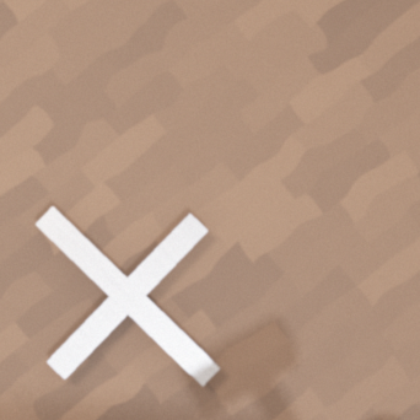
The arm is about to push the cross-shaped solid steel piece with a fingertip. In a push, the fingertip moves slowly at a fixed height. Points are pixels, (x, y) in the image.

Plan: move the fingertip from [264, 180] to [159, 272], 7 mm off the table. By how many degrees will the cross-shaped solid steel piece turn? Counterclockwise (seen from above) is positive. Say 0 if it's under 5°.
0
